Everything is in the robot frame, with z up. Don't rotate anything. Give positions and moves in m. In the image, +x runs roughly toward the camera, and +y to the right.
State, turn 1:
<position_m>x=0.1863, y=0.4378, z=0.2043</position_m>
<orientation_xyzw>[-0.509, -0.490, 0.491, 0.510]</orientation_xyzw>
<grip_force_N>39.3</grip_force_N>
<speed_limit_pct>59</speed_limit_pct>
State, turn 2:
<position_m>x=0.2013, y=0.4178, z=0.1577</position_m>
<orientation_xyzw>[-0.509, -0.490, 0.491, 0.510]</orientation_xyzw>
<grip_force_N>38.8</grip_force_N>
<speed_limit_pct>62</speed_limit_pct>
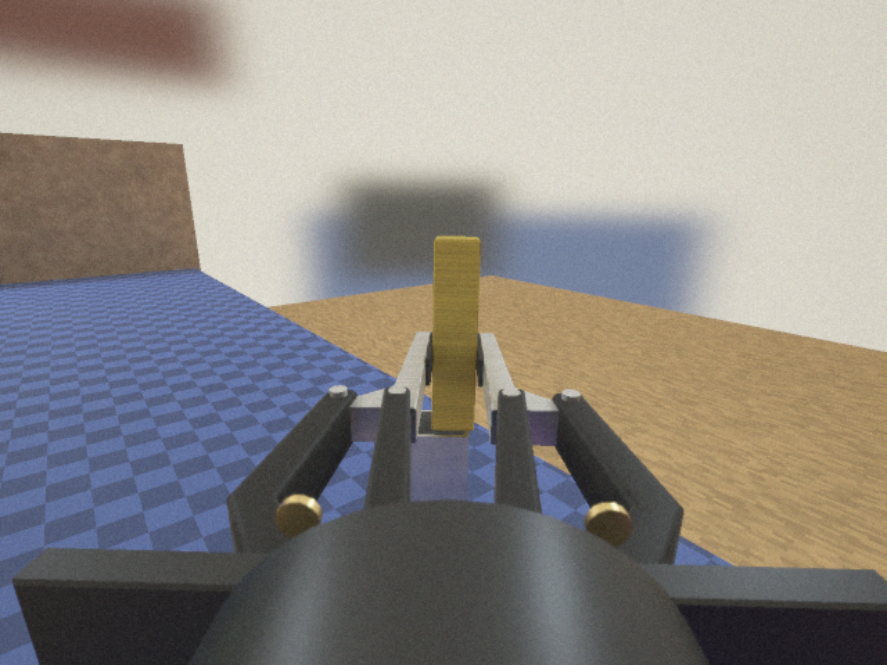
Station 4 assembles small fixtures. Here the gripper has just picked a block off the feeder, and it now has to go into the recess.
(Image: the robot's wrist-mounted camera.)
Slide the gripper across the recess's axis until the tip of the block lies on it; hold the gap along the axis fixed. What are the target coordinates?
x=0.2010, y=0.4131, z=0.1577
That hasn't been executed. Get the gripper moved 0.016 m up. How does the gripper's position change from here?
x=0.0000, y=0.0000, z=0.0160
